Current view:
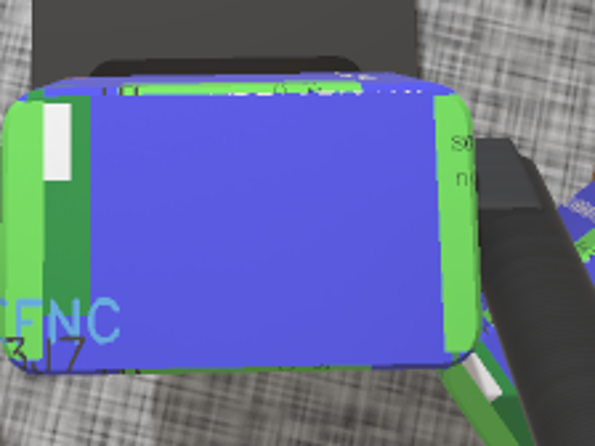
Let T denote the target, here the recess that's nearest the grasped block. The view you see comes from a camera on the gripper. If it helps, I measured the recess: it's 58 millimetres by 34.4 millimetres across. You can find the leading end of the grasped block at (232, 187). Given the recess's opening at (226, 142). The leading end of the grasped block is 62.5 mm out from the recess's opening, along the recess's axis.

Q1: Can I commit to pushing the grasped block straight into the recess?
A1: Yes. It's lined up and straight, so guide it straight in.
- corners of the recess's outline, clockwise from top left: (86, 59), (364, 55), (370, 225), (86, 230)
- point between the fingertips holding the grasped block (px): (234, 183)
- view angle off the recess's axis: 6°
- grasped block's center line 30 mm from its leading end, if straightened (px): (238, 225)
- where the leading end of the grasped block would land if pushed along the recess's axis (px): (225, 141)
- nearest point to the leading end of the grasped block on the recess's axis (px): (234, 188)
